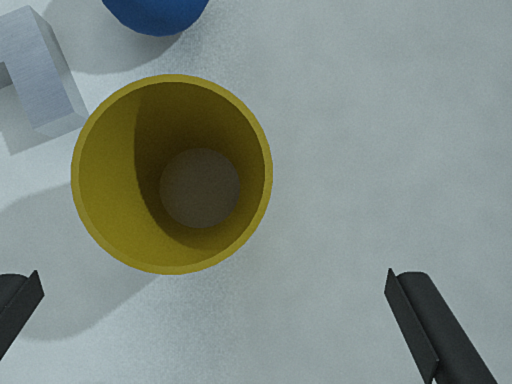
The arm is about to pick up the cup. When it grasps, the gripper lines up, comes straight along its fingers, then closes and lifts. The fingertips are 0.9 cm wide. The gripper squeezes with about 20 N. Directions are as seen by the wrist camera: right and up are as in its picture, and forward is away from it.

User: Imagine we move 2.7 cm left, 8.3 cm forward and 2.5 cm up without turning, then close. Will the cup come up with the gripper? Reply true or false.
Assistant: true

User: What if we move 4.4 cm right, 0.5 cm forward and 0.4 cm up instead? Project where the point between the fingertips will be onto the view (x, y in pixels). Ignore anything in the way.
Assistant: [359, 263]

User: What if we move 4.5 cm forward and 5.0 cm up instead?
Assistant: [226, 133]
